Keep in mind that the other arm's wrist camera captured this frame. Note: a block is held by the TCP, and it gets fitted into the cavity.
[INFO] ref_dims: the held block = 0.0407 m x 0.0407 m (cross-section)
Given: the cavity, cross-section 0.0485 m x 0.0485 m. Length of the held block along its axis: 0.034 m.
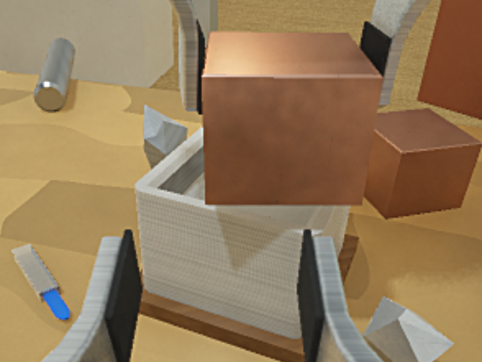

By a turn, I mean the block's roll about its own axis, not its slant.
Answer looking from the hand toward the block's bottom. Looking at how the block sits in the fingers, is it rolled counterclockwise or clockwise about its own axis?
clockwise
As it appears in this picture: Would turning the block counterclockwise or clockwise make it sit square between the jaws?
counterclockwise
